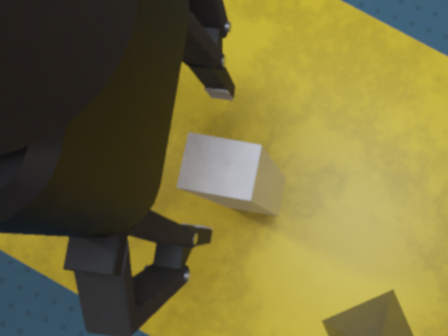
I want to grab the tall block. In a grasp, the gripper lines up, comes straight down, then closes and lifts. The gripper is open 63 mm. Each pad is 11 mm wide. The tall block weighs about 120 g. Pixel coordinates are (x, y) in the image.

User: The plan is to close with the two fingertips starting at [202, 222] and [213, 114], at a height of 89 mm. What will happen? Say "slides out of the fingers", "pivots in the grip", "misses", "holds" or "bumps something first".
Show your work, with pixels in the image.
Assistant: Way in: clear.
The fingers overlap it by 34 mm from their tips.
Width at the pads: 29 mm
Once gripped, the pads press on it head-on.
Weight: about 120 g
Center of mass: [241, 181], 17 mm horizontally from the middle of where it's gripped
The pads can hold that.
Answer: holds
